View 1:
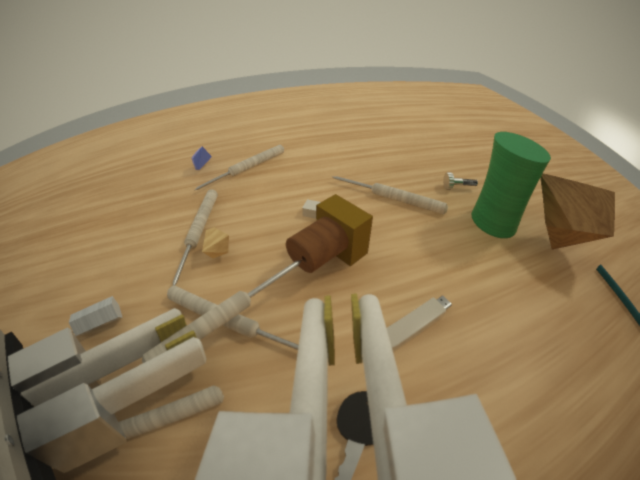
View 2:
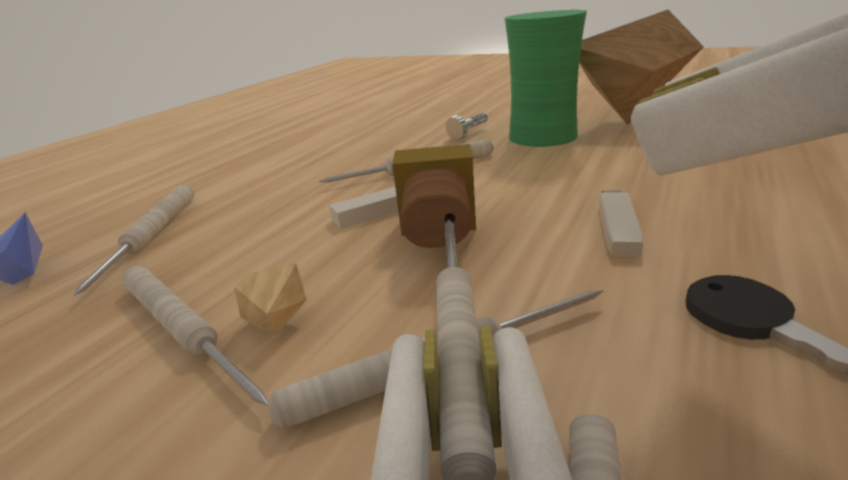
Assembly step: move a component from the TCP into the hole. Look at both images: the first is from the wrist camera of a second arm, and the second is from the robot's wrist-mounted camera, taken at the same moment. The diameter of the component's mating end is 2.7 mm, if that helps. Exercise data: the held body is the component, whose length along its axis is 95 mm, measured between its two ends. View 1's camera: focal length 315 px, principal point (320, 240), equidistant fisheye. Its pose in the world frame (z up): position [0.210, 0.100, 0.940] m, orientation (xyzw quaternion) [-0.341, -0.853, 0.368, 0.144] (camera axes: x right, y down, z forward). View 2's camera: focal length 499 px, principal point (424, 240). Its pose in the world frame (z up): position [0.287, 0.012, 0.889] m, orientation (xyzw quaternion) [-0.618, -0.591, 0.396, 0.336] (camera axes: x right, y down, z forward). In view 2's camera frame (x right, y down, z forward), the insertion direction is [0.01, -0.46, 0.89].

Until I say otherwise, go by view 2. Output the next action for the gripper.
It's lined up and straight, so slide it straight in.
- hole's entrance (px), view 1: (304, 259)
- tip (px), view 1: (302, 260)
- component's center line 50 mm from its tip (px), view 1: (222, 313)
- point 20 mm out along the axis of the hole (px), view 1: (274, 279)
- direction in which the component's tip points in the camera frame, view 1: [0.73, -0.48, 0.49]
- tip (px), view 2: (448, 220)
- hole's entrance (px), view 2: (449, 218)
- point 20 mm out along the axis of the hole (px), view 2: (452, 247)
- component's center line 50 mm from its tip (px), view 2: (456, 311)
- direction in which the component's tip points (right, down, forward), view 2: [0.01, -0.47, 0.88]
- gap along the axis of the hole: 1.1 mm
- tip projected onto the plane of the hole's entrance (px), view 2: (448, 218)
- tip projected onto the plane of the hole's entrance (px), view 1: (303, 258)
